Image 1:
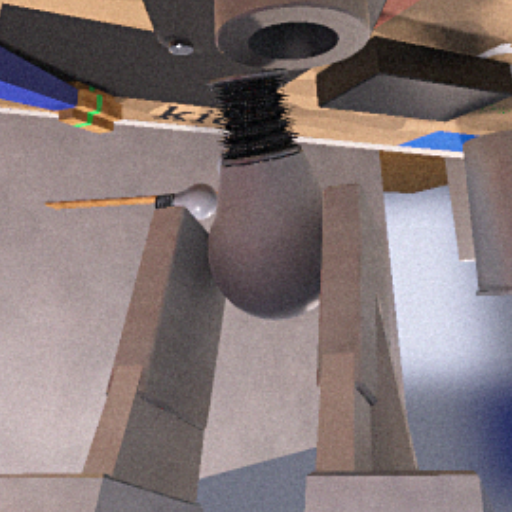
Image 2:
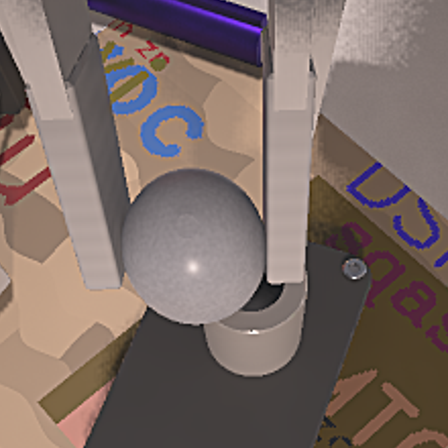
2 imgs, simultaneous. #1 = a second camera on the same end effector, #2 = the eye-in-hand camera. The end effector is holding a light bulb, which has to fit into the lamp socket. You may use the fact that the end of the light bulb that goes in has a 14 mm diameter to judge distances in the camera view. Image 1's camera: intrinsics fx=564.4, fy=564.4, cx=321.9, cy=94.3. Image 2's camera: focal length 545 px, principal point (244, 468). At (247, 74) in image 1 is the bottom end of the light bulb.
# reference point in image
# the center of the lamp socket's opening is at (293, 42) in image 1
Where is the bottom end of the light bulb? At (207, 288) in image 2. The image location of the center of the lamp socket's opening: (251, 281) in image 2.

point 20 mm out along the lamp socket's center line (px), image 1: (301, 166)
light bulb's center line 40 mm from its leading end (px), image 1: (289, 311)
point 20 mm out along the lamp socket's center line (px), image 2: (249, 219)
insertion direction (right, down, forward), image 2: [0.03, 0.24, 0.97]
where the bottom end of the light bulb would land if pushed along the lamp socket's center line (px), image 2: (209, 296)
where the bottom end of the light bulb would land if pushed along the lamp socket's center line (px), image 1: (246, 58)

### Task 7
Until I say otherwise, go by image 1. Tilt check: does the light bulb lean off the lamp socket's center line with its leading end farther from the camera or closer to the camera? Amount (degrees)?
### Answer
closer, 19°

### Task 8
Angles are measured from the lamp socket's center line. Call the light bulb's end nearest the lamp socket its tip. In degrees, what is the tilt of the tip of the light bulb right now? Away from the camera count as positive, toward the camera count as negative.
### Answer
-19°

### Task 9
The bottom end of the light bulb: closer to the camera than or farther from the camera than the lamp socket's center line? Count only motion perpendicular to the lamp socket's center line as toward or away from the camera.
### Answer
farther

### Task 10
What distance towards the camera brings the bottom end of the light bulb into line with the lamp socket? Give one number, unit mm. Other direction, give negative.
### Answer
6.0

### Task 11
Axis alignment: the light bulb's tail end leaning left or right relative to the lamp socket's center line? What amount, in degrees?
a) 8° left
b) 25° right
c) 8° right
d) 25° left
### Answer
c

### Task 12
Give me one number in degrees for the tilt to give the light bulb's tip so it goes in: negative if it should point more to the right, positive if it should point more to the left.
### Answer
-8°
